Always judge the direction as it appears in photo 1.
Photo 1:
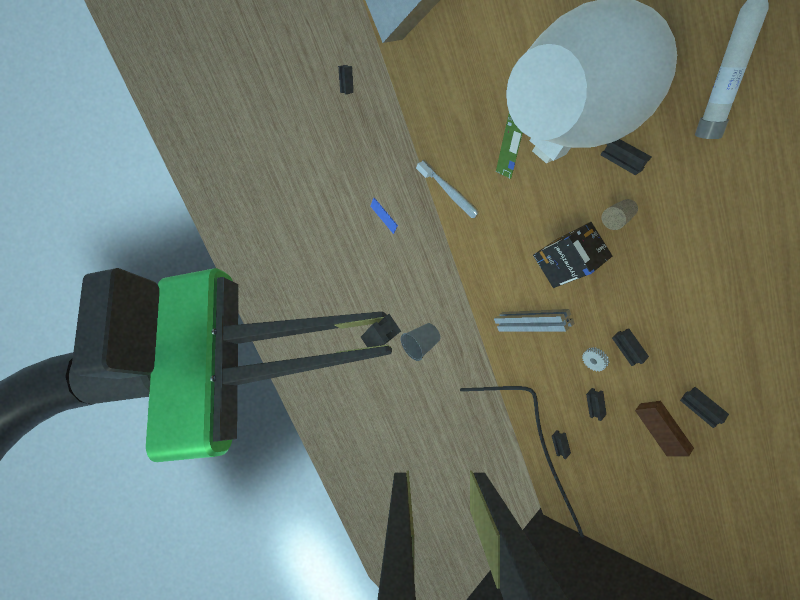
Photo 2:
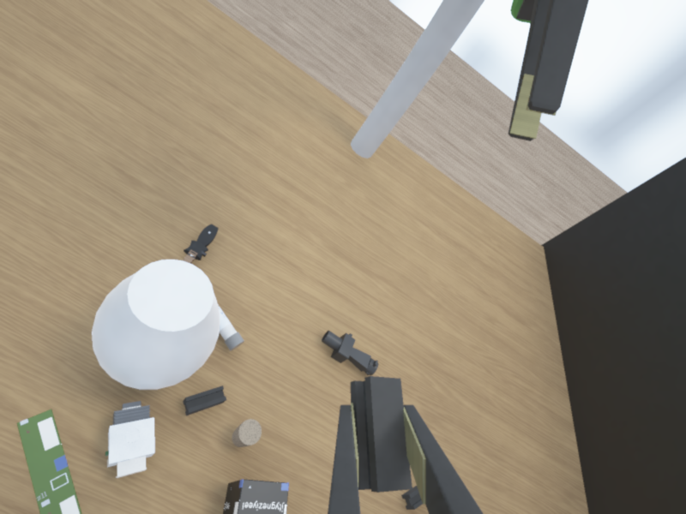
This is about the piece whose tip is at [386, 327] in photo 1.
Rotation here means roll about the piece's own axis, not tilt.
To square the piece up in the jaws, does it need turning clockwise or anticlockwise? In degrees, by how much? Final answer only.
29.5° clockwise
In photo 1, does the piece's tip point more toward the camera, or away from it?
Toward
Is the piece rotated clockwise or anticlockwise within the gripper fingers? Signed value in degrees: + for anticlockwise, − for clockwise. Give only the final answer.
+29.5
